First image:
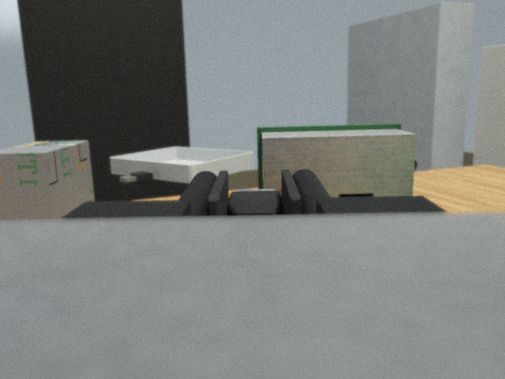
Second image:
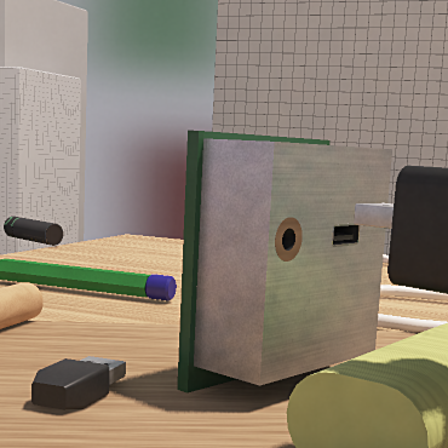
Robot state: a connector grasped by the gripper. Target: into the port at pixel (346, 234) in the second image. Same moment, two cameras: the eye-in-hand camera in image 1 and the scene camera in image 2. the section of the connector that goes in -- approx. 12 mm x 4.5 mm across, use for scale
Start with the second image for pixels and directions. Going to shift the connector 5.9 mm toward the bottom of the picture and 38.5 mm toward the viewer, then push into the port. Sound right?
Not yet. That move goes the wrong way. Move the connector 5.9 mm toward the bottom of the picture and 38.5 mm away from the viewer. Then slide it straight in.
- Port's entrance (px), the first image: [356, 200]
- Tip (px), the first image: [255, 196]
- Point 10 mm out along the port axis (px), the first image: [362, 207]
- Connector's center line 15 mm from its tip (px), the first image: [255, 208]
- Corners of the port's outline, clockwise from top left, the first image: [339, 194], [373, 193], [372, 206], [339, 207]
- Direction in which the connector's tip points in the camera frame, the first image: [0.01, -0.21, 0.98]
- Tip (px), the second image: [368, 213]
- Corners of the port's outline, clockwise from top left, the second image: [334, 226], [359, 224], [357, 242], [332, 245]
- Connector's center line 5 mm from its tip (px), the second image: [388, 215]
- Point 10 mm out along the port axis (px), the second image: [376, 238]
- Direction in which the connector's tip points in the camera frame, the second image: [-0.75, -0.16, 0.65]
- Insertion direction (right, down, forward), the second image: [-0.75, -0.16, 0.65]
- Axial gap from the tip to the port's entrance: 30.1 mm
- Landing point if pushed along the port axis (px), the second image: [263, 202]
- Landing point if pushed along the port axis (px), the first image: [255, 177]
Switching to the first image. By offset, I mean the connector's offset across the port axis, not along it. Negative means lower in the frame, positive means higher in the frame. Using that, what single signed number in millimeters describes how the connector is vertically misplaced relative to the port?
+8.7 mm
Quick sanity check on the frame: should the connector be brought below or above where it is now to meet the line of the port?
Below
